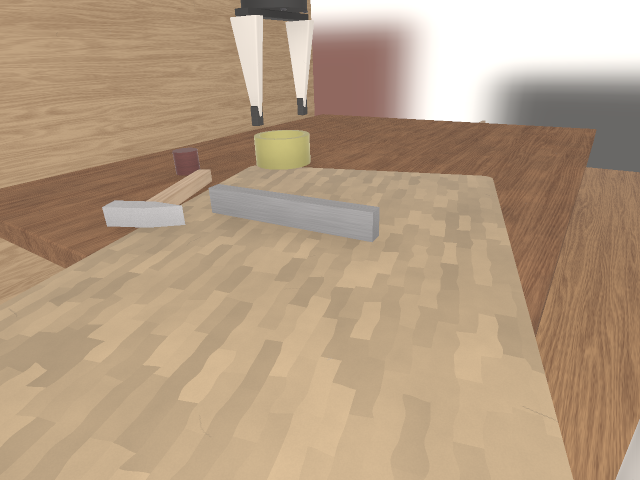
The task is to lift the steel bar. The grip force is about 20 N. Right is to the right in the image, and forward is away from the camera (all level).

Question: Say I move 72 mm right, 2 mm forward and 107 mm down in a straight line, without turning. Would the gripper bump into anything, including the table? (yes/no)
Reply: yes
